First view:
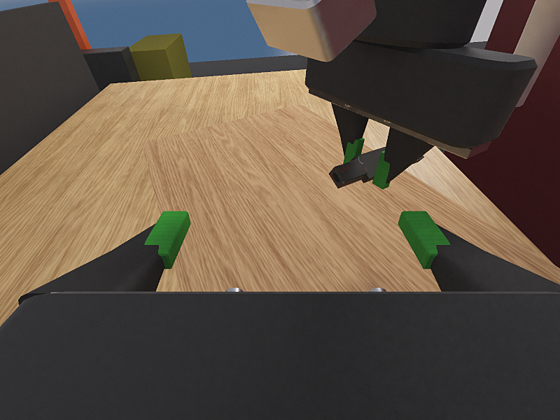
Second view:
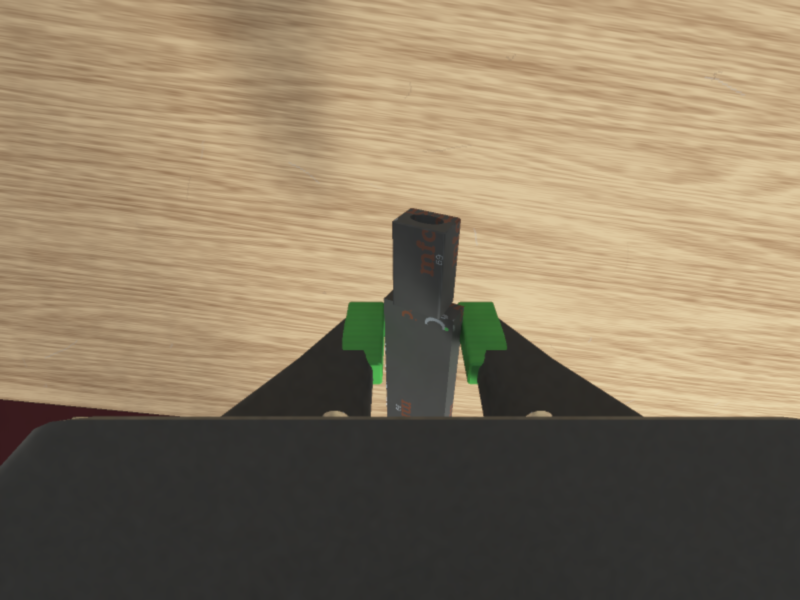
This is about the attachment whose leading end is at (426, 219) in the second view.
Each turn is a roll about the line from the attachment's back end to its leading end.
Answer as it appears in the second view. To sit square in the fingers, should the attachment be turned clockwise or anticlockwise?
anticlockwise
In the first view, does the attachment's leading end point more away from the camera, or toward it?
toward
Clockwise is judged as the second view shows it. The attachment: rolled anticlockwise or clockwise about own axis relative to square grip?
clockwise
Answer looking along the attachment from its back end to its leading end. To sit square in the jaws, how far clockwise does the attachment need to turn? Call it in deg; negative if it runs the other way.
+29
